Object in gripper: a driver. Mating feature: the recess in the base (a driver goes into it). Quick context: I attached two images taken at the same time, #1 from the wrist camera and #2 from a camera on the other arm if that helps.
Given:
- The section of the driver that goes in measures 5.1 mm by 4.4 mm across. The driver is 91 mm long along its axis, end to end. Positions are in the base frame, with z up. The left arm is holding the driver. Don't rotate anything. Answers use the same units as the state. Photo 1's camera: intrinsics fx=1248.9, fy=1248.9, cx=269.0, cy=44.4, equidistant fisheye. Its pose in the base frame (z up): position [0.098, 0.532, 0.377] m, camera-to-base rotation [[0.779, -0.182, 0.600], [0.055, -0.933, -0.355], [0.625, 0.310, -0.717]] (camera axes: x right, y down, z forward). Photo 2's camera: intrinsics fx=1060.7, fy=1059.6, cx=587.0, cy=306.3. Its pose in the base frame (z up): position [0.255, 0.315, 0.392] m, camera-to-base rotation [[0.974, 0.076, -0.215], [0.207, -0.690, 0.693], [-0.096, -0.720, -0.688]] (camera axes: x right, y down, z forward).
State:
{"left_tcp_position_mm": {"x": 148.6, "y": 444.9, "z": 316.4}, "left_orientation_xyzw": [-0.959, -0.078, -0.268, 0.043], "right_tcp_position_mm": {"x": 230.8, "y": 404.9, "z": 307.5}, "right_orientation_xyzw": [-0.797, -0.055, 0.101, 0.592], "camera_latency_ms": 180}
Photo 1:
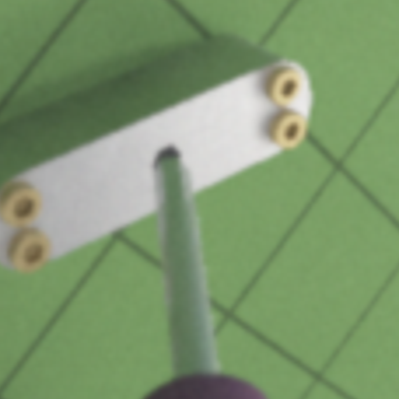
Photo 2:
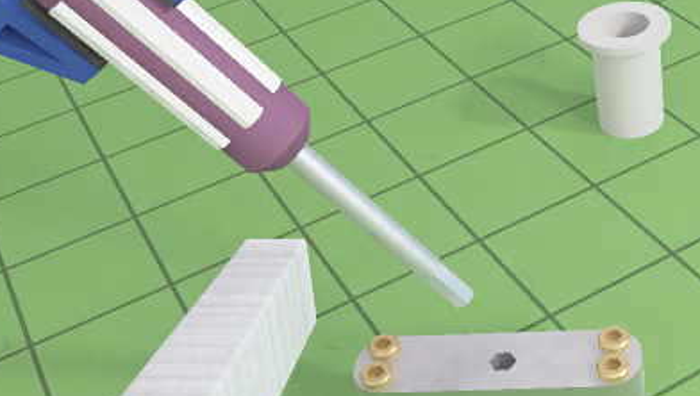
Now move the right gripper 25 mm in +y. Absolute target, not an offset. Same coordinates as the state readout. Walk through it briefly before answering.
Now at {"x": 230.8, "y": 404.9, "z": 307.5}
Move by {"x": 0.0, "y": 25.0, "z": 0.0}
x: 230.8 + 0.0 = 230.8
y: 404.9 + 25.0 = 429.9
z: 307.5 + 0.0 = 307.5
So: {"x": 230.8, "y": 429.9, "z": 307.5}
